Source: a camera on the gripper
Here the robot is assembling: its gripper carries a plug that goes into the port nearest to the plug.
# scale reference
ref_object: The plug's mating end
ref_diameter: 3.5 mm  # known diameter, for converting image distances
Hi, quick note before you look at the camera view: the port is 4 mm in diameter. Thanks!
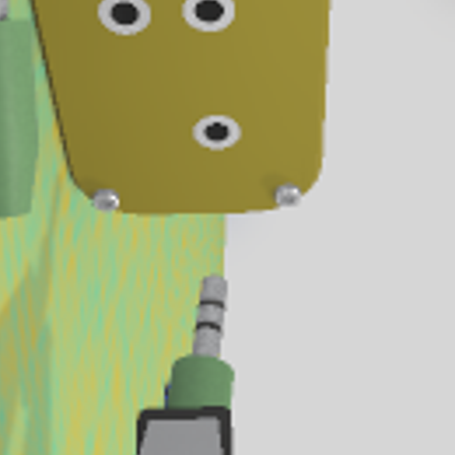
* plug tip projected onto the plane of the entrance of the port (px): (216, 132)
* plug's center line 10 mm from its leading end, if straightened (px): (214, 343)
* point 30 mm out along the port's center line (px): (215, 290)
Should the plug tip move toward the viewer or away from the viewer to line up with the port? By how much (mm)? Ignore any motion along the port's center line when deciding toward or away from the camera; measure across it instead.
0 mm
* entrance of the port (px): (216, 132)
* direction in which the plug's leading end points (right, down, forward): [0.12, -0.75, 0.65]
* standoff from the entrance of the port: 28 mm
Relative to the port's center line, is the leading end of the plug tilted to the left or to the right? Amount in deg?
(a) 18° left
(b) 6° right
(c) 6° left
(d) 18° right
b
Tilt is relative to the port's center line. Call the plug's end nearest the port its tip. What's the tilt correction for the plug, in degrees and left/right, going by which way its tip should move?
6° left
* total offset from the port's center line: 0 mm
